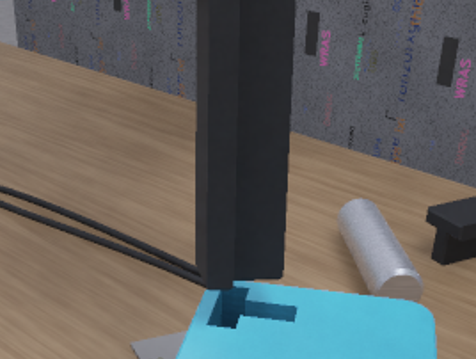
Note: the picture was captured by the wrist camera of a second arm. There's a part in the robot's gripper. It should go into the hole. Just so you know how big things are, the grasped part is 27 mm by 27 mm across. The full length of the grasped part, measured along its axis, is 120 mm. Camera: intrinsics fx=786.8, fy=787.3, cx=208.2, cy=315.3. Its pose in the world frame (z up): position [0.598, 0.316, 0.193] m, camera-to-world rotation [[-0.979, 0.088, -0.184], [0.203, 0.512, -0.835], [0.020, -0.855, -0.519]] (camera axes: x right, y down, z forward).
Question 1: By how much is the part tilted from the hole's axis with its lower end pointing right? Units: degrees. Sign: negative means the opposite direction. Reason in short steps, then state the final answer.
Lower end at [240, 277]
50 mm back along its center line: [244, 124]
If it were straight, that would be at [247, 131]
The difference has a component of 3.7 px left
At about 3.26 px/mm, that's 3.7 / 3.26 = 1.1 mm
Its back end leans asin(1.1 / 50) = 1° that way, so its lower end points right
=> +1

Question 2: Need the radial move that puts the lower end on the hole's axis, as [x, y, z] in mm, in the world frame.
[-5.0, 2.4, 0.0]

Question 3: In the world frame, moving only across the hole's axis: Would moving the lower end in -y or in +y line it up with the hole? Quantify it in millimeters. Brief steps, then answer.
Move right ≈ 5.5 mm, along [-0.96, 0.27, 0.00]
Move away from the camera ≈ -1.0 mm, along [-0.27, -0.96, 0.00]
y: 5.5 × 0.27 + -1.0 × -0.96 = 2.4 mm
=> 2.4 mm +y

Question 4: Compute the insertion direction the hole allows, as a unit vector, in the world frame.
[0.00, 0.00, -1.00]

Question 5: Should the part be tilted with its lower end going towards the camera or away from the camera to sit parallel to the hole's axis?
Away

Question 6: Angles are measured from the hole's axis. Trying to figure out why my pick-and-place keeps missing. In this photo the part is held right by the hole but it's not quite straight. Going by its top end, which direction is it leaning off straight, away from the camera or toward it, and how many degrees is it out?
Away from the camera, 10°

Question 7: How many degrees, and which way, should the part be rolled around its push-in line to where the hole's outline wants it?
20° clockwise.

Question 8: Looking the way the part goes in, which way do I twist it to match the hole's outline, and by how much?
Clockwise, 20°

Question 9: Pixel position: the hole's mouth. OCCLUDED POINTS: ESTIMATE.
[255, 309]

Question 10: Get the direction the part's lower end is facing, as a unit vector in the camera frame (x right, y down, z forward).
[-0.01, 0.93, 0.36]

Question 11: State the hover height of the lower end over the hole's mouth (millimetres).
11.4

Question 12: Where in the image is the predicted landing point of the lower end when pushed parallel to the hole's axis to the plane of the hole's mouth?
[239, 306]

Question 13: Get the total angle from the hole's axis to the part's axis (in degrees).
10
